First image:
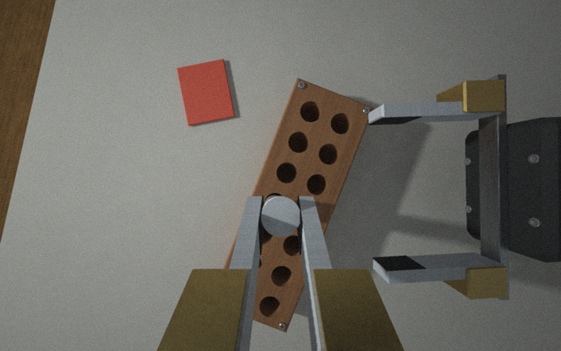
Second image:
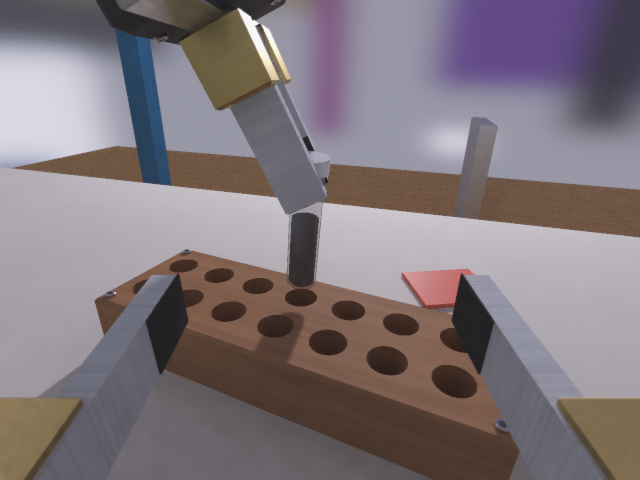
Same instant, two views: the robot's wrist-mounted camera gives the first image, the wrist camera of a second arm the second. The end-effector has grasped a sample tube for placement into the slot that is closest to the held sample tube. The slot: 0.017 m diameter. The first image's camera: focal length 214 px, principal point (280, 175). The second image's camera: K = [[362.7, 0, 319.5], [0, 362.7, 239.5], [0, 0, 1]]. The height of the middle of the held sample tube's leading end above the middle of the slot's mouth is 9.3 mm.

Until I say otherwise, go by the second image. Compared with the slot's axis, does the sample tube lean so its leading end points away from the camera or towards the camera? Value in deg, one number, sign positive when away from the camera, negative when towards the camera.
4.6
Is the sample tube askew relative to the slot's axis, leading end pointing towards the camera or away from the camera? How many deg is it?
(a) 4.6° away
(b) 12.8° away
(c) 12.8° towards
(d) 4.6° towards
a
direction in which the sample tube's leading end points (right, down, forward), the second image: [-0.08, 0.87, 0.48]
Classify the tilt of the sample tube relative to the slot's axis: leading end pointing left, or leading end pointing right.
left
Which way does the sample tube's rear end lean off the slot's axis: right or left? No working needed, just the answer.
right
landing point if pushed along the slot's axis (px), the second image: (300, 297)
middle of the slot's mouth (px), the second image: (300, 297)
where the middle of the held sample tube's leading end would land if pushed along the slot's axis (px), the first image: (274, 203)
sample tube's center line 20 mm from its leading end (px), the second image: (303, 248)
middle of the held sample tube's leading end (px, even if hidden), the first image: (274, 205)
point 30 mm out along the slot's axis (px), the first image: (273, 209)
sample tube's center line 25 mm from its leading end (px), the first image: (276, 208)
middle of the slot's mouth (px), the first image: (274, 203)
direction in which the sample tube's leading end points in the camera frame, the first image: [-0.07, 0.06, 1.00]
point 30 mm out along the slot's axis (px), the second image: (301, 245)
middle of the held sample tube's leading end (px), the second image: (300, 281)
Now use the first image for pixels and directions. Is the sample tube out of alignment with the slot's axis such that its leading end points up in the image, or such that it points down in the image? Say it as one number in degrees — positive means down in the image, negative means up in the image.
3.5
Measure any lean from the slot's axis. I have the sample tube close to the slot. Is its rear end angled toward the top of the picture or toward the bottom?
Top
